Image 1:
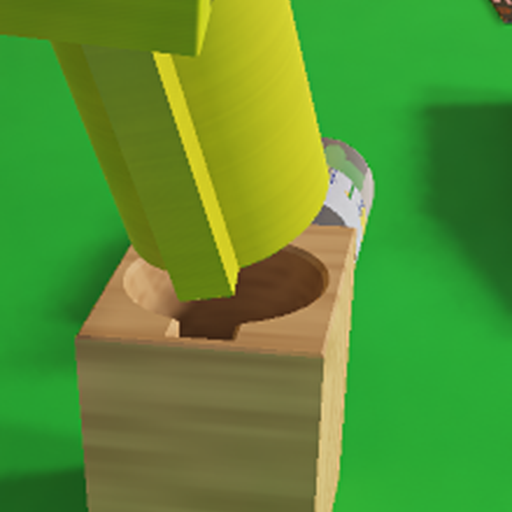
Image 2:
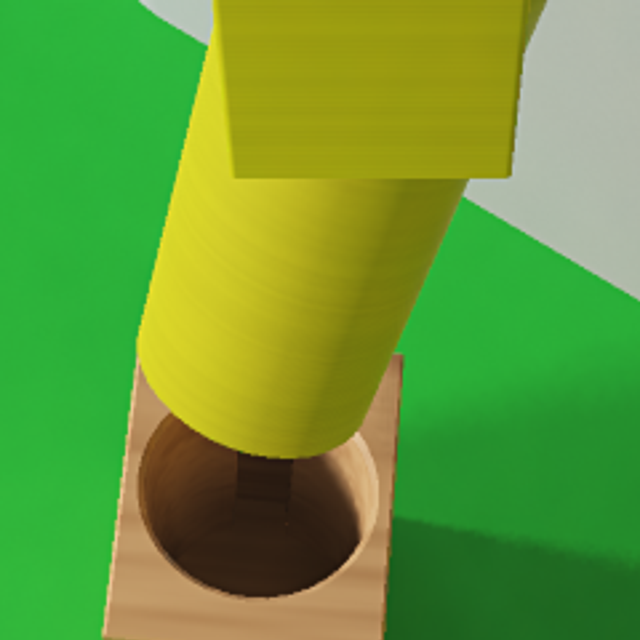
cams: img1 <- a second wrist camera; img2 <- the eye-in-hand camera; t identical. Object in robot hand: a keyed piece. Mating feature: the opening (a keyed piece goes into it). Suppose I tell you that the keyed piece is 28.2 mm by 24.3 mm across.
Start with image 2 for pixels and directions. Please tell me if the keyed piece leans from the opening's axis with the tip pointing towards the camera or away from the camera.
Towards
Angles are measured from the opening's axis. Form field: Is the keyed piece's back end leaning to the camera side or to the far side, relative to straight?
The back end leans 18.2° to the far side.
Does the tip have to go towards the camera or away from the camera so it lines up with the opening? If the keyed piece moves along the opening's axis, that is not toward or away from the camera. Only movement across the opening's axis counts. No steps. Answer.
Towards
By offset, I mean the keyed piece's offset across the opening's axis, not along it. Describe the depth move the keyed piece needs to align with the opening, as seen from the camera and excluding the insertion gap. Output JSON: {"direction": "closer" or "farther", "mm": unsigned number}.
{"direction": "closer", "mm": 6.8}
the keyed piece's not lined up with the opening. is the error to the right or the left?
to the left
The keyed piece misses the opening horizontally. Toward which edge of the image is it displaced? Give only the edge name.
left
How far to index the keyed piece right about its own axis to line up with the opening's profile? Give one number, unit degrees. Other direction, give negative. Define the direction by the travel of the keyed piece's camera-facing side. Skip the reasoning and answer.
0.0
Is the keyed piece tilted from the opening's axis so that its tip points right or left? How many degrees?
Left, 12.4°
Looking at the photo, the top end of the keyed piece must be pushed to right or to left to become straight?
left
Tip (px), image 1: (227, 206)
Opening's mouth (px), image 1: (225, 277)
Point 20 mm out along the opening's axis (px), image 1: (226, 118)
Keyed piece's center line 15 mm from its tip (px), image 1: (193, 95)
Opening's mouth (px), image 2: (259, 488)
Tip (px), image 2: (254, 373)
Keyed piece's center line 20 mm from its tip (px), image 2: (310, 207)
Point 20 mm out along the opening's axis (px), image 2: (265, 394)
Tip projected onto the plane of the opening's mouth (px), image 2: (251, 431)
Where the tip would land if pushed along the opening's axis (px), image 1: (227, 301)
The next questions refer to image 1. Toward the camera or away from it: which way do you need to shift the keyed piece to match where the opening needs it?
Away
